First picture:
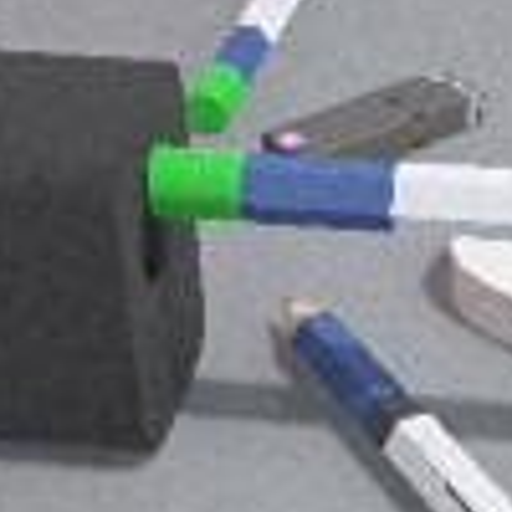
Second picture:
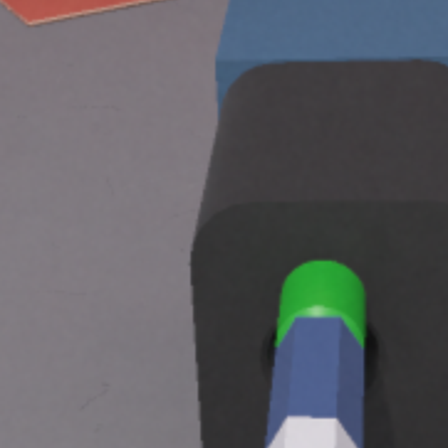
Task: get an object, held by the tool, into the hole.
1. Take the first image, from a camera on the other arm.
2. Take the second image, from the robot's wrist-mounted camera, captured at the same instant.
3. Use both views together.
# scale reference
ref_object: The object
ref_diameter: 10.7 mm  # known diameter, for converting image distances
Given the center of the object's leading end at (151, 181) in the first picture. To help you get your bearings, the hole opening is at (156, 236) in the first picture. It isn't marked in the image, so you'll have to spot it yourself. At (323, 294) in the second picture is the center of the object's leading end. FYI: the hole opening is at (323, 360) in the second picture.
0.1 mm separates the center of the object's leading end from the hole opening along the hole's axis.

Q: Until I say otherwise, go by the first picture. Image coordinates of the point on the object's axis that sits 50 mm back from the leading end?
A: (474, 203)
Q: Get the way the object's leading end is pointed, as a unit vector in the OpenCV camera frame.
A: [-0.99, -0.08, 0.09]
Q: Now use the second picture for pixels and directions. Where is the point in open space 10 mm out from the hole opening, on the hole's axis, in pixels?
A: (321, 399)
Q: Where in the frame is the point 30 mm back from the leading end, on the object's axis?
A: (315, 416)
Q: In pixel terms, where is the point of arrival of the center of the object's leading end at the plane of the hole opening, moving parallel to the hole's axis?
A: (323, 294)
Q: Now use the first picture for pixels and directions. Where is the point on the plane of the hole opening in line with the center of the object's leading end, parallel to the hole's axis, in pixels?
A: (150, 181)
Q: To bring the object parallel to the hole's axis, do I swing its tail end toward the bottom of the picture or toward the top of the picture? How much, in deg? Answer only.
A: 0°
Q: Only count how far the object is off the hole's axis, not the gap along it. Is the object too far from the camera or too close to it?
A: Too close to the camera, by 4.5 mm.
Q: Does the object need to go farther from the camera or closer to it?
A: Farther from the camera, by 4.5 mm.
